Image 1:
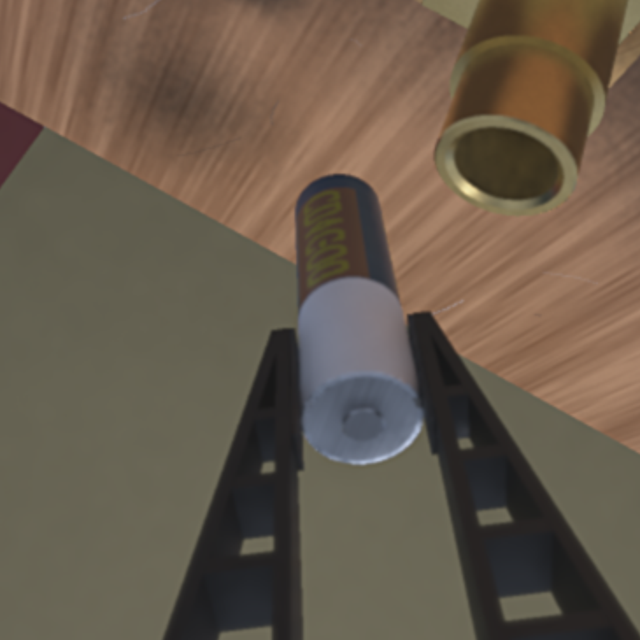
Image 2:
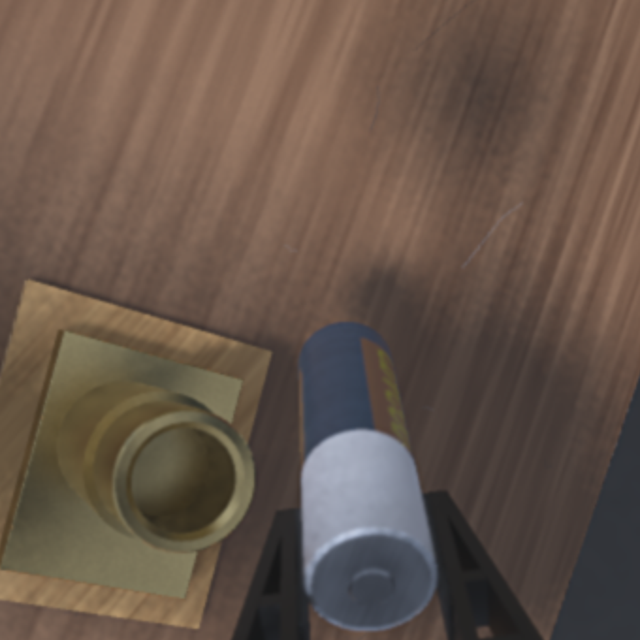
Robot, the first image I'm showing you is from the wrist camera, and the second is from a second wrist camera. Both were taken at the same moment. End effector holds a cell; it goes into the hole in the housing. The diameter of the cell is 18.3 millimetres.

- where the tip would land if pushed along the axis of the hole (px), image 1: (344, 194)
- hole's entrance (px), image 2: (186, 481)
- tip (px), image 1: (337, 211)
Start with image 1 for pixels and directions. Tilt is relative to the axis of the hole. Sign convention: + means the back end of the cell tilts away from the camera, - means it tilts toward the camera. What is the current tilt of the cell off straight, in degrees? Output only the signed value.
-28.1
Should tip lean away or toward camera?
toward
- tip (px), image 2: (345, 363)
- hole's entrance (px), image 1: (503, 170)
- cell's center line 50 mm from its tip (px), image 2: (363, 516)
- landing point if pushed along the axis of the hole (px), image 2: (335, 362)
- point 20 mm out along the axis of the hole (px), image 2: (218, 499)
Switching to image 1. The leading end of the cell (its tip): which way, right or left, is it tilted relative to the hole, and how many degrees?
Left, 16.5°
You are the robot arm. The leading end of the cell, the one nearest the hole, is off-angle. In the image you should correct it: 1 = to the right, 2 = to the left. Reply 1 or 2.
1
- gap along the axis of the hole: 4.7 mm
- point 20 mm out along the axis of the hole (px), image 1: (479, 251)
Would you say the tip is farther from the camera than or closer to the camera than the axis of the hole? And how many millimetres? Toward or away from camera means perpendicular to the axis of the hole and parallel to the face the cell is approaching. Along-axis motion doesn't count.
farther, 24.9 mm
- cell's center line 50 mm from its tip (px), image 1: (355, 357)
